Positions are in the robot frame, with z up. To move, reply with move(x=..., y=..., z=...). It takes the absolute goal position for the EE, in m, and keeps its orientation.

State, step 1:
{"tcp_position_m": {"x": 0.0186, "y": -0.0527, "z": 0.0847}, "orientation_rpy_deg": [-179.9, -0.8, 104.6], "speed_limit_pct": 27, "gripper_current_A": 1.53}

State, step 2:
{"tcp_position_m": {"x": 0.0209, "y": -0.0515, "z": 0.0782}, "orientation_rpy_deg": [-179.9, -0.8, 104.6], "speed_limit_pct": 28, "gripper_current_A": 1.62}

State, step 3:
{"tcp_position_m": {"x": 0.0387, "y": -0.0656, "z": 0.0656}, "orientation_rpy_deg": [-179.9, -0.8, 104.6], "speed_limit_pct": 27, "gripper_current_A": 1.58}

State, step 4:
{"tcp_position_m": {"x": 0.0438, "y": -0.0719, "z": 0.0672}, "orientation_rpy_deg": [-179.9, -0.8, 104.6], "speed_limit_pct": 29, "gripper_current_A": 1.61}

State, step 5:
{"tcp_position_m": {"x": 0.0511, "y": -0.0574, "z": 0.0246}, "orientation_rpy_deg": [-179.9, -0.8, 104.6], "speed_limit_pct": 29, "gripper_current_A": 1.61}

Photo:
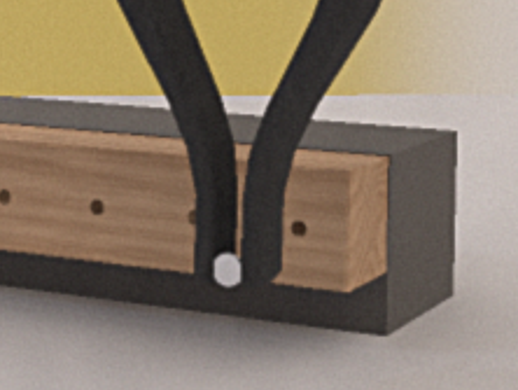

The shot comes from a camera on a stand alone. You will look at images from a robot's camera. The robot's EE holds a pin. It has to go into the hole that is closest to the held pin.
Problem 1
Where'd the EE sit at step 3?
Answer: {"x": 0.0387, "y": -0.0656, "z": 0.0656}
